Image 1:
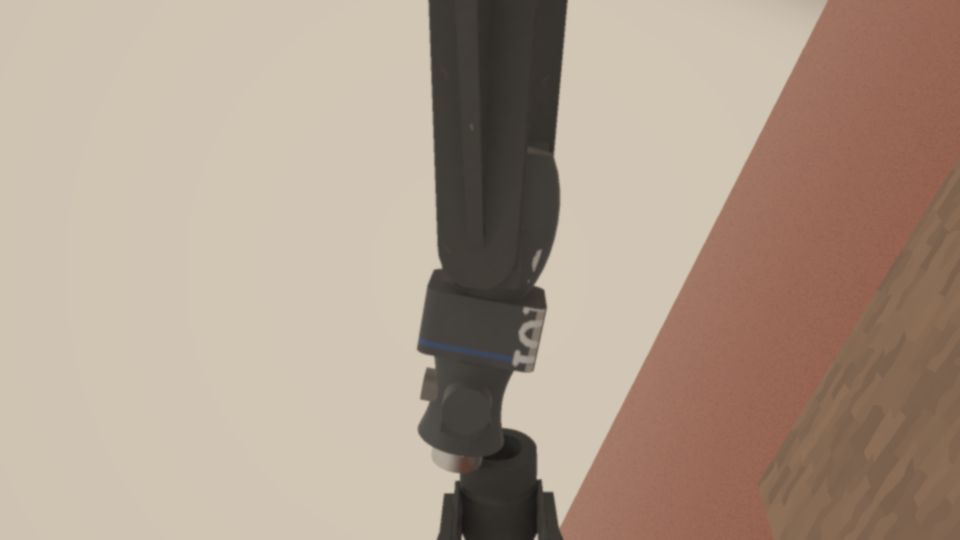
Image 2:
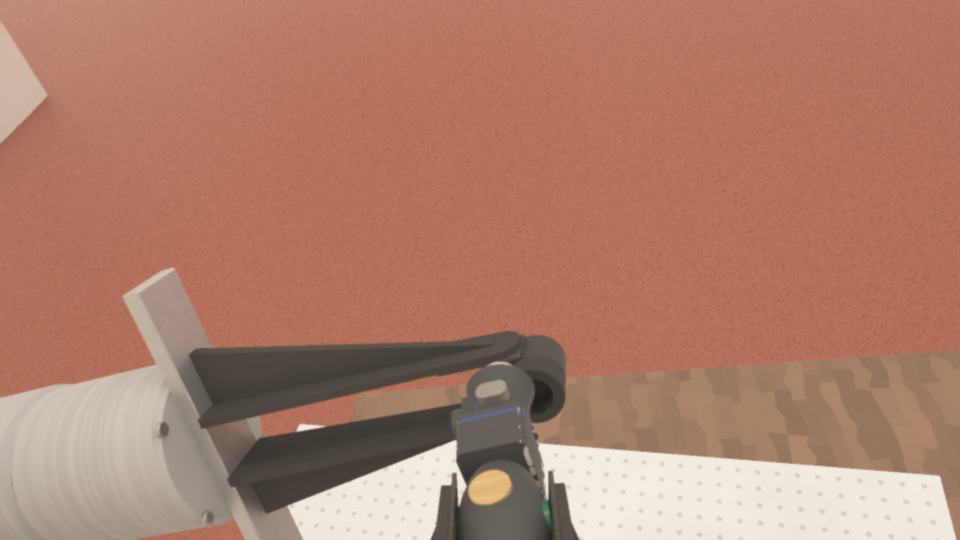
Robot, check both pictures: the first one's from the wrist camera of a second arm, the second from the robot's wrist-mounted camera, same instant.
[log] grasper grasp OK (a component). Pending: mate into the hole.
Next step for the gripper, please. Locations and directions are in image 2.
Tilt the component's tail end 8° to the left and 9° toward the viewer, pivoting on its tip. Move the component 10 mm to the right and 5 mm away from the viewer. Then slide it straight in.
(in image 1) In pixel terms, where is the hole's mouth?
[497, 446]
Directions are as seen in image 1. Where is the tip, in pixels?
[455, 460]
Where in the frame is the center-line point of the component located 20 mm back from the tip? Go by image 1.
[471, 376]
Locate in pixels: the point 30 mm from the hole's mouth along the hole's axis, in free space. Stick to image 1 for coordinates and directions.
[495, 324]
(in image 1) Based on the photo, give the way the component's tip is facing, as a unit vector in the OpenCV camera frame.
[-0.18, 0.95, 0.26]
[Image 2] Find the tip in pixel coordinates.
[499, 376]
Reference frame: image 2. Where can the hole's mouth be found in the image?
[533, 396]
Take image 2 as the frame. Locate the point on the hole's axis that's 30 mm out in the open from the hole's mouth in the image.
[526, 458]
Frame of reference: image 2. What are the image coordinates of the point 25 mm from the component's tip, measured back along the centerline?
[501, 439]
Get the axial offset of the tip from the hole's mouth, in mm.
1
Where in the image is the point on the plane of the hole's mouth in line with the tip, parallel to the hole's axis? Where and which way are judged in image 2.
[500, 374]
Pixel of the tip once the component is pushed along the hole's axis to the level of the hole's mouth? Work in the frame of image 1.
[455, 465]
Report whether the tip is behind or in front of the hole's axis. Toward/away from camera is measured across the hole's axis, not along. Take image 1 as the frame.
In front
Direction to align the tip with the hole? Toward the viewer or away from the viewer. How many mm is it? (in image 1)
7 mm away
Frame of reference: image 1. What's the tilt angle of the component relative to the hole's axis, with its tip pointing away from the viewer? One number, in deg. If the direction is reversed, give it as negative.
-3
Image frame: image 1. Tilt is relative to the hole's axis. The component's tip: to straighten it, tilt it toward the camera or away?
Away, by 3°.
